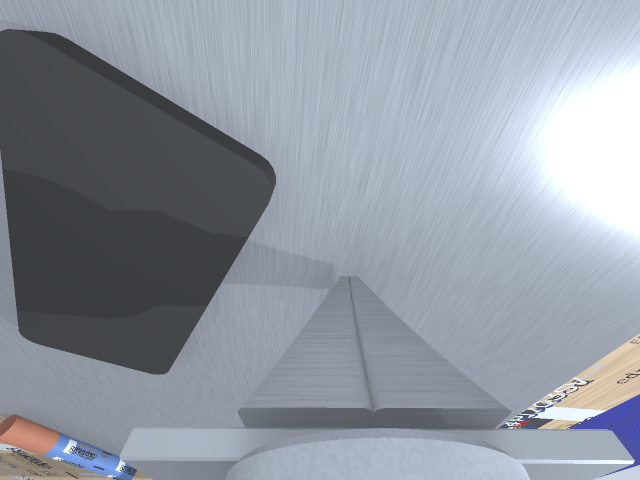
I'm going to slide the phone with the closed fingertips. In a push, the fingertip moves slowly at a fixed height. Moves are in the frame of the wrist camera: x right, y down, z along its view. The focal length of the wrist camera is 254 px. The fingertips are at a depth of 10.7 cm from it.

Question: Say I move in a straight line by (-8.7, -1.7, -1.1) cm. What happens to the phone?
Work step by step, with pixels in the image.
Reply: The push goes from (347, 287) to (118, 248).
In the image, it goes mostly left.
The center of mass is at (124, 272).
The push's line passes above the center of mass.
Pushing left, above the center of mass, turns it counterclockwise.
Answer: It slides, and turns counterclockwise by about 25° (seen from above).
